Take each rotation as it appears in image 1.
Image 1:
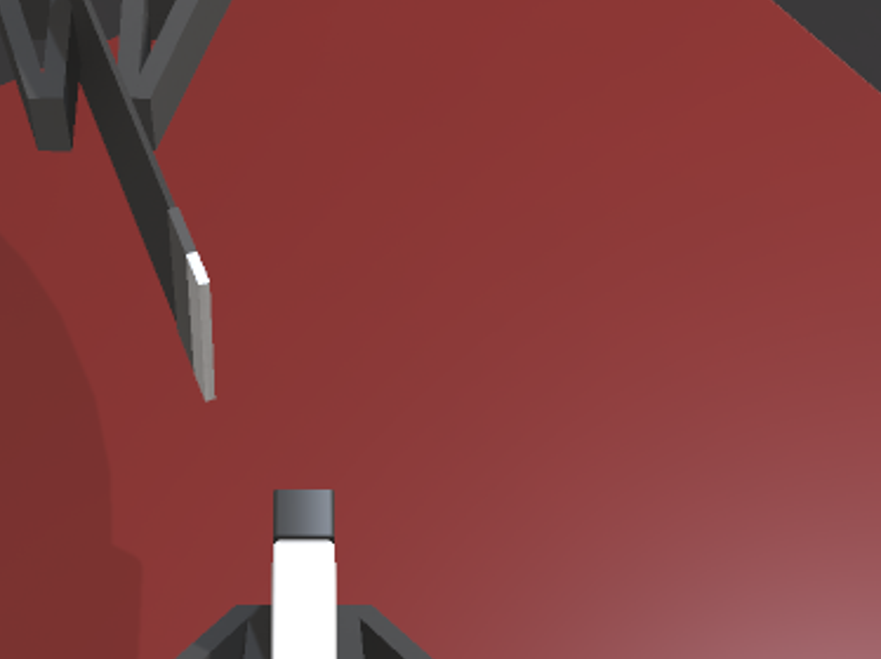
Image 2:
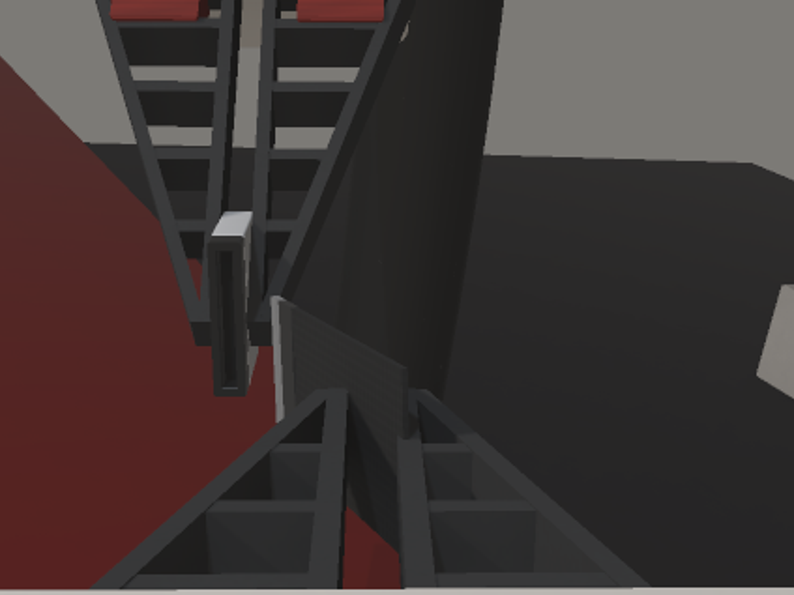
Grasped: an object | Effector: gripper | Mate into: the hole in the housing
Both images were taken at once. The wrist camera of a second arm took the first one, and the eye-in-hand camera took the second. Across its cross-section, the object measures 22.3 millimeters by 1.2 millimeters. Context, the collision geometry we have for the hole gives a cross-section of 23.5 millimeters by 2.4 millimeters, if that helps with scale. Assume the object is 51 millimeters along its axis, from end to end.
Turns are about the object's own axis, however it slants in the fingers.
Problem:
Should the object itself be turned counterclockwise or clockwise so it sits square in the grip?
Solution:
counterclockwise

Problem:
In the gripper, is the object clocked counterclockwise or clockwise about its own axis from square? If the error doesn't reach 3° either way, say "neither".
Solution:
neither
